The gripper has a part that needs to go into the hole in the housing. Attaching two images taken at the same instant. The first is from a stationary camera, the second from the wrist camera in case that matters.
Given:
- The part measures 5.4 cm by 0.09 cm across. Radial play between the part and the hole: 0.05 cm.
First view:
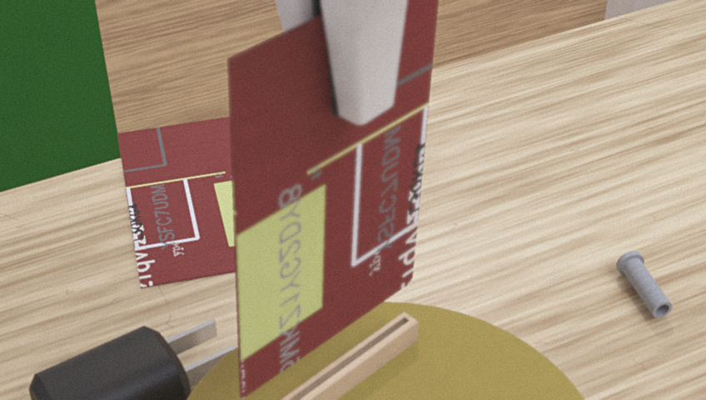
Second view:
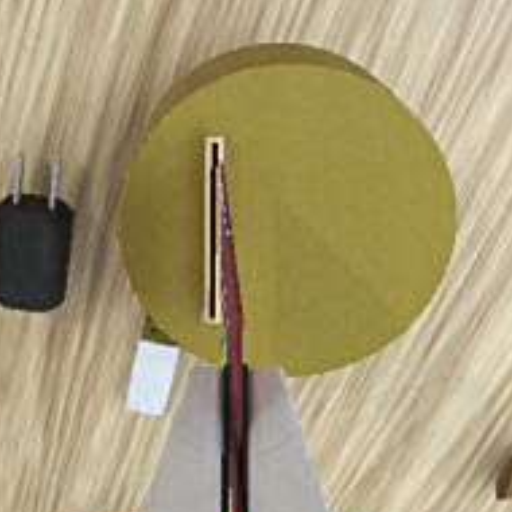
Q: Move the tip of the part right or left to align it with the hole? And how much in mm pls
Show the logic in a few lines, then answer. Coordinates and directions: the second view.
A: Leading end at (221, 258), hole at (213, 235)
Gap along the axis ≈ 15.4 mm
Pushed straight in, it lands at (221, 236)
Its miss has a component of 8.0 px right
Scale that way ≈ 3.52 px/mm
Offset = 8.0 / 3.52 = 2.3 mm
Final answer: left, 2.3 mm
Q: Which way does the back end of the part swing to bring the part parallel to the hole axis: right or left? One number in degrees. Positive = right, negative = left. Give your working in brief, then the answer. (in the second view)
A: Leading end at (221, 258)
50 mm back along its center line: (229, 353)
If it were straight, that would be at (222, 361)
The difference has a component of 6.8 px right
At about 4.87 px/mm, that's 6.8 / 4.87 = 1.4 mm
Its back end leans asin(1.4 / 50) = 2° that way, so its leading end points left
Final answer: -2
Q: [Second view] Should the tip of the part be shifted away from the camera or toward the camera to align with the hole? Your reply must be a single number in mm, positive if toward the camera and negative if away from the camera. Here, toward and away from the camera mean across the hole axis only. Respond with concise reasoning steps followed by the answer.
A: The second view: leading end at (221, 258), hole at (213, 235)
The first view: leading end at (330, 336), hole at (326, 376)
Let g be the gap along the axis, d the offset away from the second view's camera, and s the offset to the right in the second view
s ≈ 2.3 mm
In the second view it looks 6.2 mm out along the axis: 0.39 g + 0.92 d - 0.01 s = 6.2
In the first view it looks 8.9 mm out along the axis: 0.67 g - 0.5 d - 0.55 s = 8.9
Solving: g = 15.4 mm, d = 0.3 mm
Final answer: 0.3
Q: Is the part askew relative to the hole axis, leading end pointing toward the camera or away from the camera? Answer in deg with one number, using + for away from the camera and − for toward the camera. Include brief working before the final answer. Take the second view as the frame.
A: Leading end at (221, 258)
50 mm back along its center line: (229, 353)
If it were straight, that would be at (222, 361)
The difference has a component of 8.0 px toward the camera
At about 4.1 px/mm, that's 8.0 / 4.1 = 2.0 mm
Its back end leans asin(2.0 / 50) = 2° that way, so its leading end points away from the camera
Final answer: 2
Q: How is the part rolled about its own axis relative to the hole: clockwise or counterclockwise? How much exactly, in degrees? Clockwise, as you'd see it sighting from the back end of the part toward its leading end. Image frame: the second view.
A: counterclockwise, 1 degree
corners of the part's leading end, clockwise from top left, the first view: (244, 394), (405, 283), (408, 285), (247, 396)
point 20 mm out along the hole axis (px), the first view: (324, 317)
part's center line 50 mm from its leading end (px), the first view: (336, 162)
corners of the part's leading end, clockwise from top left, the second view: (219, 166), (222, 165), (223, 342), (220, 342)
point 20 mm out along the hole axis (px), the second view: (212, 265)
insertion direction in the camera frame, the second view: [0.00, -0.56, 0.83]
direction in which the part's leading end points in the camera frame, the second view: [-0.03, -0.53, 0.85]
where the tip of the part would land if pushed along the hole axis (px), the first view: (332, 382)
